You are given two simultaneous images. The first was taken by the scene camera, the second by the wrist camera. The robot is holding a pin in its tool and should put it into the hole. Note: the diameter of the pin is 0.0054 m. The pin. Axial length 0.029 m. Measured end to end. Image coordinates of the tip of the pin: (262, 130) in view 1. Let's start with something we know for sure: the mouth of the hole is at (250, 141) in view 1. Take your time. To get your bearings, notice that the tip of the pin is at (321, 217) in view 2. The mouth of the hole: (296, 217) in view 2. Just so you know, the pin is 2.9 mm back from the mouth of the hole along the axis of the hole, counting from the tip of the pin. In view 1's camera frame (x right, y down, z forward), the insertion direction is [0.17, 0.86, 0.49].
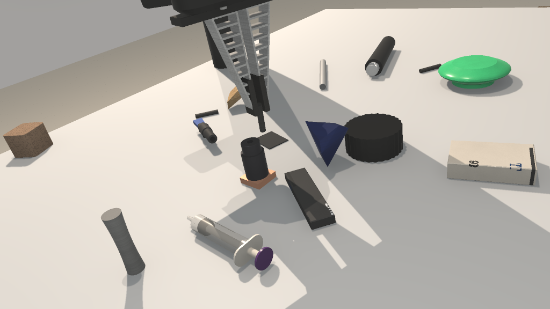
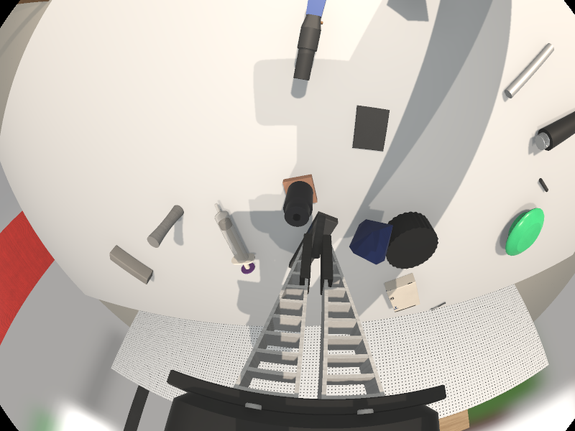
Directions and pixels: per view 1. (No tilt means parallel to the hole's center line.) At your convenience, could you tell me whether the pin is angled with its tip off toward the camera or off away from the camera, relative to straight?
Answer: Away
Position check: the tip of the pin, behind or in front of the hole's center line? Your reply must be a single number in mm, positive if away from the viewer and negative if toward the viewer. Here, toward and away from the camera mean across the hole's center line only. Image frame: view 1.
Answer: 10.6
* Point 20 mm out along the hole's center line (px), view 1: (245, 121)
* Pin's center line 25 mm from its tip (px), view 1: (259, 108)
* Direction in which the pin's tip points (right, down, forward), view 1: [0.10, 0.70, 0.71]
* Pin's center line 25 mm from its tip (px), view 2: (316, 249)
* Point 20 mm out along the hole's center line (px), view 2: (293, 236)
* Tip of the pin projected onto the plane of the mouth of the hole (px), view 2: (321, 214)
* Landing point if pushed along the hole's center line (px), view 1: (263, 133)
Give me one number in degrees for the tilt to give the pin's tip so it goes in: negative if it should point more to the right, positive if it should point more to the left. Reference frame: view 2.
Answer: +6°
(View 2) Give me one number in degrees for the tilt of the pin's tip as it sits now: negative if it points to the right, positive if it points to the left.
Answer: -6°
